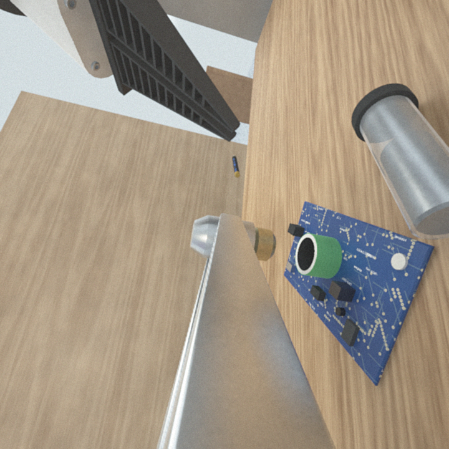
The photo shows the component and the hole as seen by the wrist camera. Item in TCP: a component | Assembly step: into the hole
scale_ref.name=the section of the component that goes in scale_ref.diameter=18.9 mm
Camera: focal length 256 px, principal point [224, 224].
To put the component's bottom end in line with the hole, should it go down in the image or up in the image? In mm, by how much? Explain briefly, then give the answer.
Tip at [271, 245], hole at [305, 253]
Gap along the axis ≈ 19.3 mm
Pushed straight in, it lands at [301, 250]
Its miss has a component of 2.3 px up in the image
Scale that way ≈ 1.7 px/mm
Offset = 2.3 / 1.7 = 1.4 mm
Final answer: Down, 1.4 mm

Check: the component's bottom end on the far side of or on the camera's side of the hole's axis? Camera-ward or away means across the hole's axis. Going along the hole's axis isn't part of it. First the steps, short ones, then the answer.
Tip at [271, 245], hole at [305, 253]
Gap along the axis ≈ 19.3 mm
Pushed straight in, it lands at [301, 250]
Its miss has a component of 4.1 px away from the camera
Scale that way ≈ 0.85 px/mm
Offset = 4.1 / 0.85 = 4.8 mm
Final answer: Far side

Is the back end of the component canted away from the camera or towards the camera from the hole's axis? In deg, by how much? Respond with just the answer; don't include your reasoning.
Away, 1 deg
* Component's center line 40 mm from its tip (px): [204, 236]
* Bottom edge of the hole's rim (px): [303, 270]
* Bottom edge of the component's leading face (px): [270, 257]
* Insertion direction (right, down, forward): [0.97, 0.17, 0.18]
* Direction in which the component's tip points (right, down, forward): [0.98, 0.15, 0.16]
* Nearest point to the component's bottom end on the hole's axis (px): [274, 248]
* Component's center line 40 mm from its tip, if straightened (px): [204, 234]
